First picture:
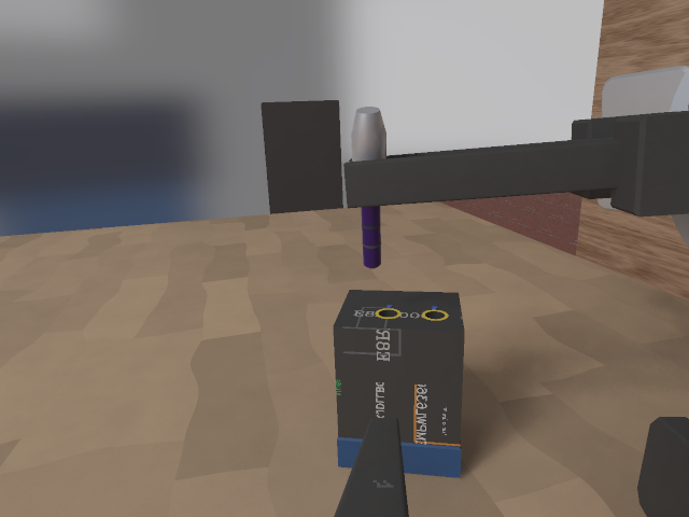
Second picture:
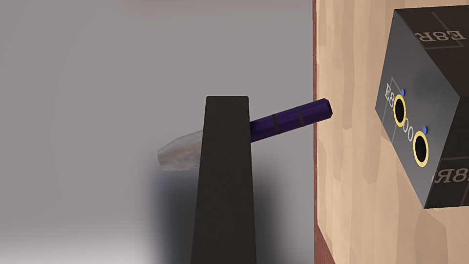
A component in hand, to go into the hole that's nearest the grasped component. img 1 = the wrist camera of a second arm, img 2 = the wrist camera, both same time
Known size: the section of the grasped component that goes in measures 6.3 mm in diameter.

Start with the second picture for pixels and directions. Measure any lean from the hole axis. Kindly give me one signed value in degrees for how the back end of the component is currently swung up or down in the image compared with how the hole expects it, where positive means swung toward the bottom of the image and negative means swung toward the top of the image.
+14°

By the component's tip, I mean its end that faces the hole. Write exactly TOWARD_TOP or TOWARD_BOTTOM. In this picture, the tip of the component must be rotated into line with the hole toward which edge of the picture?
TOWARD_BOTTOM

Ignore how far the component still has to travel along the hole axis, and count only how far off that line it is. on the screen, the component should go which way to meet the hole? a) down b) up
a

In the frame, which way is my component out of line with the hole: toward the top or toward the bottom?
top

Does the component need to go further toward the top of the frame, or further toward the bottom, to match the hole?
Further toward the bottom

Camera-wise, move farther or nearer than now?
Nearer

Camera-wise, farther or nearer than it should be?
Farther

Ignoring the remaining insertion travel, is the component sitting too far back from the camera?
Yes.

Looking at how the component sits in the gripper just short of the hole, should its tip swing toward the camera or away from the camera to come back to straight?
Its tip should swing 9° away from the camera.

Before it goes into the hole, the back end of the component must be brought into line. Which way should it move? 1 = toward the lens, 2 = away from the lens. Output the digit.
1
